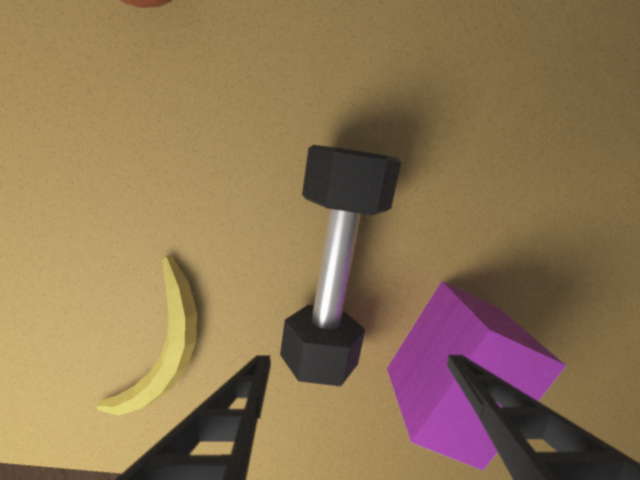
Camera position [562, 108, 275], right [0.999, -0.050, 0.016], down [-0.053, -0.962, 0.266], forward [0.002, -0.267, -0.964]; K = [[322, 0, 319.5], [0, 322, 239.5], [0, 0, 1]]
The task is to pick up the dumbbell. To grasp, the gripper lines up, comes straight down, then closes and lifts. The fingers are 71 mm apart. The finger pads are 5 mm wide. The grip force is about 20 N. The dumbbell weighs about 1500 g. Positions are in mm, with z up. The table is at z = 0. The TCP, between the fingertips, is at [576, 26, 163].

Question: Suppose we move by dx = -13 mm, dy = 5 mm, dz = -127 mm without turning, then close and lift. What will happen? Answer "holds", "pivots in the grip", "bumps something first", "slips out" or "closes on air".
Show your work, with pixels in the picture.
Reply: Open fingertips: [274, 253] and [365, 253]
Their height above the table: 36 mm
Way in: clear.
The fingers overlap it by 6 mm from their tips.
They meet a corner or a slope.
That's too steep for friction to hold.
Answer: slips out

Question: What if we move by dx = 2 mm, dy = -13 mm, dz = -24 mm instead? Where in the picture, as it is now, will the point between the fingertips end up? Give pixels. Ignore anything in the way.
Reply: [357, 351]

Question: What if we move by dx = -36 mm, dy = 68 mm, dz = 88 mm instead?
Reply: [40, 340]
